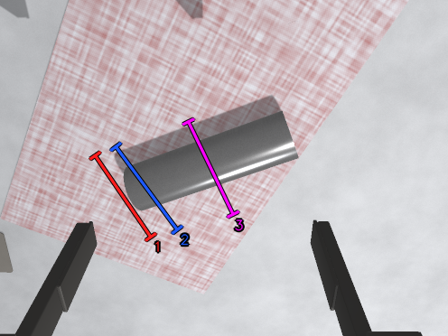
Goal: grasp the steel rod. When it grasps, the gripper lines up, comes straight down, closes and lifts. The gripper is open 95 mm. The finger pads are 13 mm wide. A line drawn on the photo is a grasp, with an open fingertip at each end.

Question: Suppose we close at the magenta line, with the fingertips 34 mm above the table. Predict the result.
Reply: It slips out of the fingers as they lift.
